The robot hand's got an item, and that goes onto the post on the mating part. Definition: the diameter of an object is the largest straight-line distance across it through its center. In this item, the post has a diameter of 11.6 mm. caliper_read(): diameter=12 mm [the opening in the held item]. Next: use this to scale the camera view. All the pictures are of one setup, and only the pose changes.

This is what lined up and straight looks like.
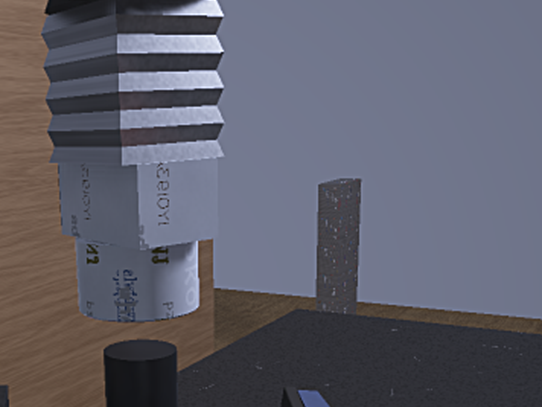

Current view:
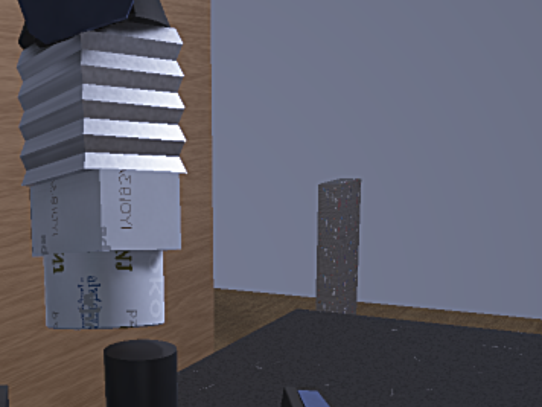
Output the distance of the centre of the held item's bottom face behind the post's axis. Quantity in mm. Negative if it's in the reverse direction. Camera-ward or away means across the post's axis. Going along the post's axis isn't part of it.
-0.3
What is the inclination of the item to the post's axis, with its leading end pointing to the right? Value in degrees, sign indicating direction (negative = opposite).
-1

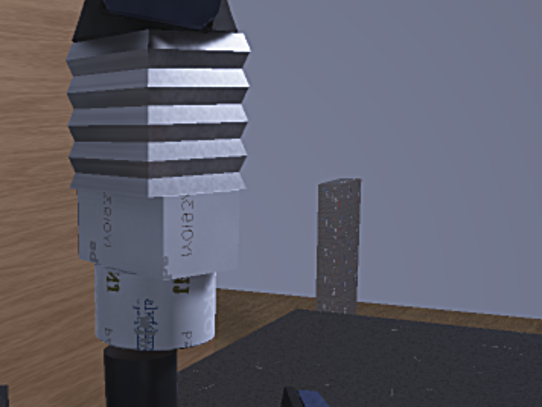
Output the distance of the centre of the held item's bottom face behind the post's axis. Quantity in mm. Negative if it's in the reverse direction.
-0.1
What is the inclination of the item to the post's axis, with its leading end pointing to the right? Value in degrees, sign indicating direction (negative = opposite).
-2

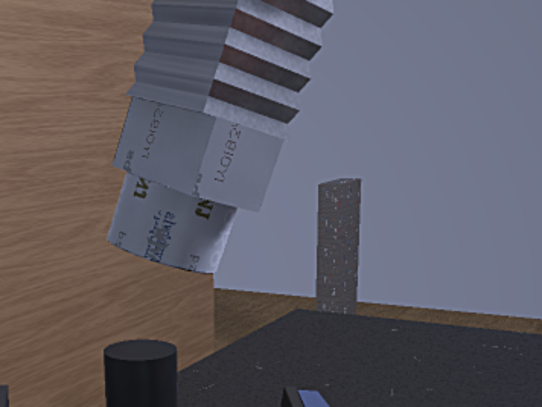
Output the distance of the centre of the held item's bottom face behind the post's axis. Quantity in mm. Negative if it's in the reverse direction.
7.8
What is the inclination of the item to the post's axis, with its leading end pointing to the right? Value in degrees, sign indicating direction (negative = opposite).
-19

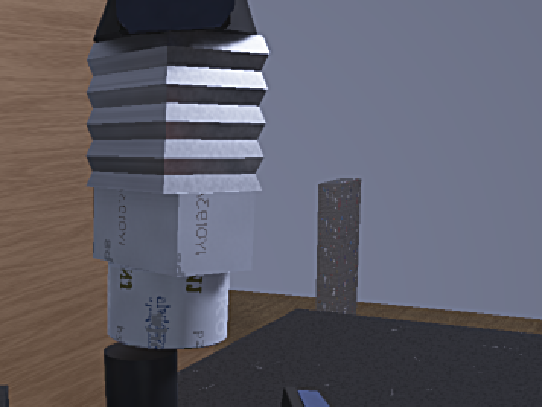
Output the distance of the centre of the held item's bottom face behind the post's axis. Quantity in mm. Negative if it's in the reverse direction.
-0.1
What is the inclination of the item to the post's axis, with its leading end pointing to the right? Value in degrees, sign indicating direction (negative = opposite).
-3

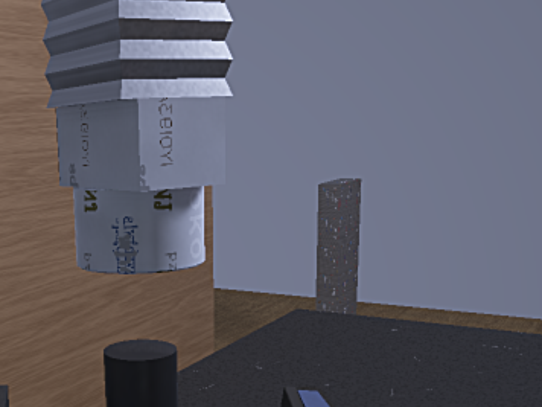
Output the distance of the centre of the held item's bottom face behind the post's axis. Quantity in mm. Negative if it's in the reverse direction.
-5.8
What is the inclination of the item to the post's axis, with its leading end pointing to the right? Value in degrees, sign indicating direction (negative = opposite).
0
